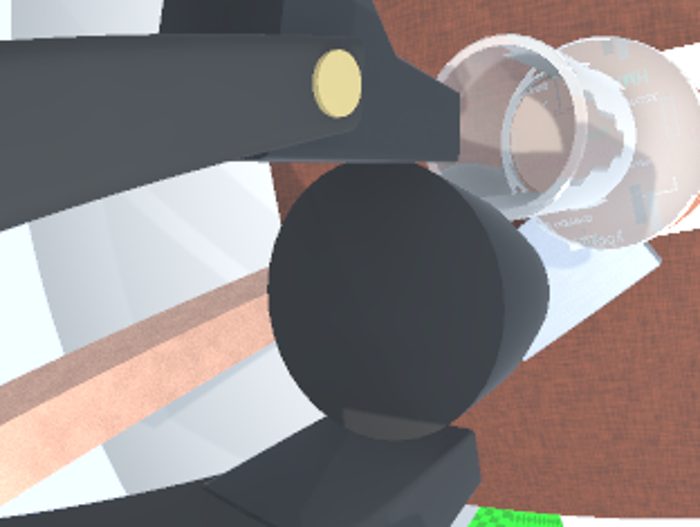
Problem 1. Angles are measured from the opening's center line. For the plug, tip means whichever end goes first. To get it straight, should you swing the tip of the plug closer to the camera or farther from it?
closer
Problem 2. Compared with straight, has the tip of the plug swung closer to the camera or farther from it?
farther
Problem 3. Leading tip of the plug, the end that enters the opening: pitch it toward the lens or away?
Toward the lens
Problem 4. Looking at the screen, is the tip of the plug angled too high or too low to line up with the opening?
Too low
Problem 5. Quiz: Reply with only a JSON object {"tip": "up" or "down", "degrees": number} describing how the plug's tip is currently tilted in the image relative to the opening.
{"tip": "down", "degrees": 9}
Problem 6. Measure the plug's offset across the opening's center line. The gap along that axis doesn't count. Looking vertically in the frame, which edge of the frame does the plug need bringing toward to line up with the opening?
The top edge
